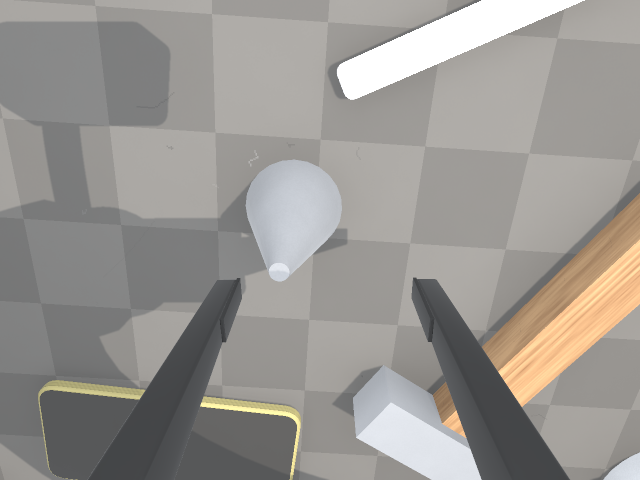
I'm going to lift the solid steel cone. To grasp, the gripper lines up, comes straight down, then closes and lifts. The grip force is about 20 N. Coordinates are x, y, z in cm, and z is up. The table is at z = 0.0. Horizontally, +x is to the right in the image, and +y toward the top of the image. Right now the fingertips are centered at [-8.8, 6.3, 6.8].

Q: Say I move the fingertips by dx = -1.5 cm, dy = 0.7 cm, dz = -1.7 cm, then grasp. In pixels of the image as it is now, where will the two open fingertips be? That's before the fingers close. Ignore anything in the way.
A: [210, 253] and [367, 252]

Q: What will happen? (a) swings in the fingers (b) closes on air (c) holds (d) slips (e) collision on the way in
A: c
